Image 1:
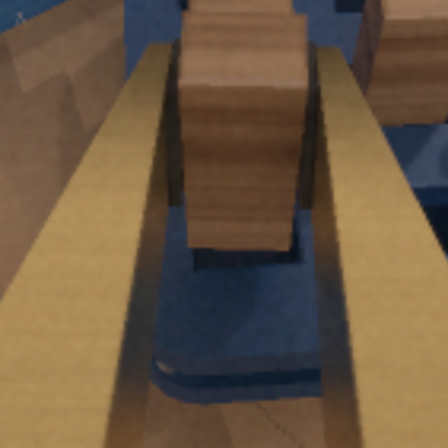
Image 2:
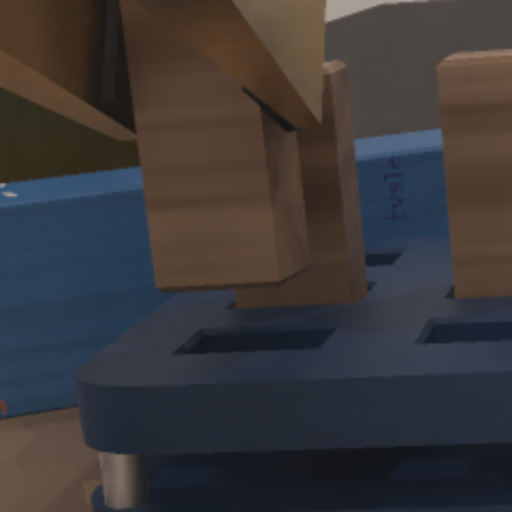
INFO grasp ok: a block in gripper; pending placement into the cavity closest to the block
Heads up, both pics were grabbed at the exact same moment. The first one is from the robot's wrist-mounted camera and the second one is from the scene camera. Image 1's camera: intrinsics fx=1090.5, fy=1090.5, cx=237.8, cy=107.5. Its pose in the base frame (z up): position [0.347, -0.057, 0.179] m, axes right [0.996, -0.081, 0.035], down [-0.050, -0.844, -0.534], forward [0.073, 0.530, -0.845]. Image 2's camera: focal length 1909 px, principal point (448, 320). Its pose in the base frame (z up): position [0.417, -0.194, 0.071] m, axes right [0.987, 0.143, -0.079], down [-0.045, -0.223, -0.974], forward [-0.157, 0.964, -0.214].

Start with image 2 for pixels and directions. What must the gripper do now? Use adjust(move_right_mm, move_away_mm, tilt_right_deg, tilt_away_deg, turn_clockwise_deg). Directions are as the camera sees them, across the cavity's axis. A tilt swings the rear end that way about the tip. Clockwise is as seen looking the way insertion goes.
adjust(1.9, 1.3, 1, -2, -6)
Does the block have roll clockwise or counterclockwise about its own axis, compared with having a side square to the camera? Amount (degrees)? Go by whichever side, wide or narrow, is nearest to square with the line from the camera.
clockwise, 22 deg
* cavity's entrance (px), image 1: (246, 228)
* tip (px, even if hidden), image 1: (239, 219)
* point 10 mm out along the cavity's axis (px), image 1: (249, 199)
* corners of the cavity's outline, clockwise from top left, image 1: (193, 197), (293, 192), (301, 260), (197, 267)
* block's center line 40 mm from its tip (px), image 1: (243, 64)
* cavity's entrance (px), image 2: (257, 338)
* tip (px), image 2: (235, 282)
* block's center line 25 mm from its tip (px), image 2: (209, 66)
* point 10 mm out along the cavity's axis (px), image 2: (249, 255)
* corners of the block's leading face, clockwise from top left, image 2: (165, 292), (196, 278), (303, 272), (276, 287)
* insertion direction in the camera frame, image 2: [0.08, 0.97, 0.21]
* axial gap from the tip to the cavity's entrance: 7.2 mm
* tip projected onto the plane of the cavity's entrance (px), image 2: (241, 342)
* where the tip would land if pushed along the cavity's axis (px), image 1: (238, 239)
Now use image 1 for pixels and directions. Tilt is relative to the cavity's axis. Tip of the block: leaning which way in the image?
Right
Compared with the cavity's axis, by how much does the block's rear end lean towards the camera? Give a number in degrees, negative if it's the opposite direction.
-1
